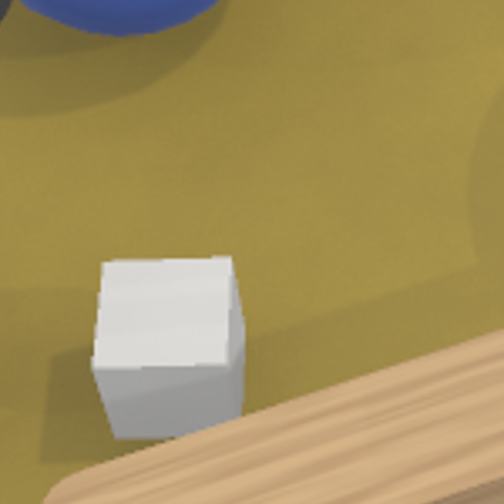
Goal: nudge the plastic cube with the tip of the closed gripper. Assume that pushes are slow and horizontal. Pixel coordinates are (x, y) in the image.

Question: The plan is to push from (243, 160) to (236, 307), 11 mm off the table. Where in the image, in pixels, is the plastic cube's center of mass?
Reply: (172, 349)

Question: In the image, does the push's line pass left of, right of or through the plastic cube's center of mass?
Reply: Right of it

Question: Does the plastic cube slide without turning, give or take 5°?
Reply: No
